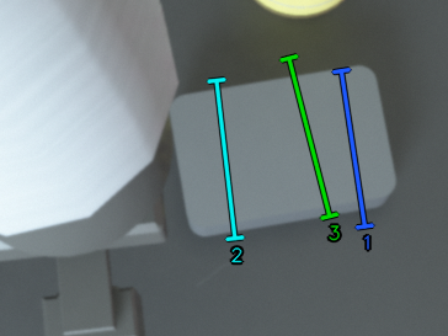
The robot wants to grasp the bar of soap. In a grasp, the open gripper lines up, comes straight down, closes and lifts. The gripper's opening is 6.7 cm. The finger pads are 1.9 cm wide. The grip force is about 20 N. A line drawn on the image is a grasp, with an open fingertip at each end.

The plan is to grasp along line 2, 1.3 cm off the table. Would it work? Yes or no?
Yes
